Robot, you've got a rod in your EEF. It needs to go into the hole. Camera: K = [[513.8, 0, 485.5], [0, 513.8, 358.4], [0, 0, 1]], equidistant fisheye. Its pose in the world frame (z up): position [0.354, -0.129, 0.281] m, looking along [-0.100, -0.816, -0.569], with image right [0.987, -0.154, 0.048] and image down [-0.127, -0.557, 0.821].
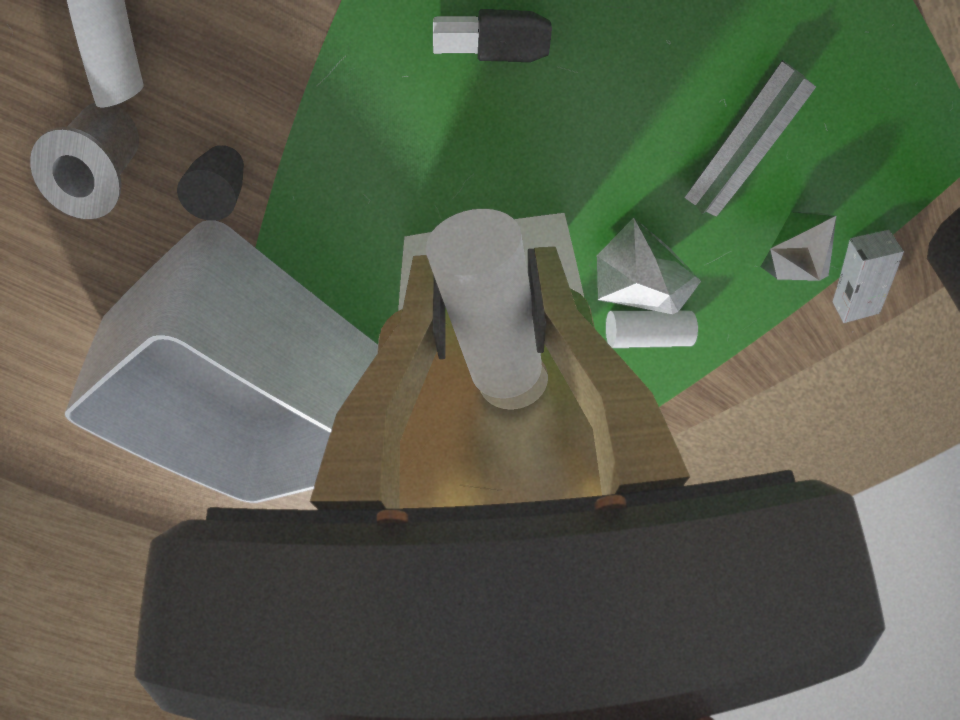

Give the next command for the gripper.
Move the rod 1 mm right. Then guide it straight in.

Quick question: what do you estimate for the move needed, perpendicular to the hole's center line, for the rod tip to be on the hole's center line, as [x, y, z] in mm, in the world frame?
[1.3, 0.0, 0.0]

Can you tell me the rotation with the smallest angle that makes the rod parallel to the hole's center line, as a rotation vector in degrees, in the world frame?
[0, 0, -1]

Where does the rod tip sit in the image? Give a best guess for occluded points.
(506, 367)

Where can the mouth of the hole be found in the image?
(512, 378)

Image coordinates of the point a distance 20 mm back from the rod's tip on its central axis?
(494, 324)

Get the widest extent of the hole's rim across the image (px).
70

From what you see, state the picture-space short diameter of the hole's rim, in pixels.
59

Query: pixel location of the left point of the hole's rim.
(478, 385)

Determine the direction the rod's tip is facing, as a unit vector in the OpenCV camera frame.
[0.17, 0.55, 0.81]

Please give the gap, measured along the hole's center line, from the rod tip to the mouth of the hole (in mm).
6

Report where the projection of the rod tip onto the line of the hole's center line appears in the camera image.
(510, 366)

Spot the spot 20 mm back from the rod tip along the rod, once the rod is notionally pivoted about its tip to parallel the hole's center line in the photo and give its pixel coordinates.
(496, 324)

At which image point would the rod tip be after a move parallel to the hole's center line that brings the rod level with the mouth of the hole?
(508, 378)

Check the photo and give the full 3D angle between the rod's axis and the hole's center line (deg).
1
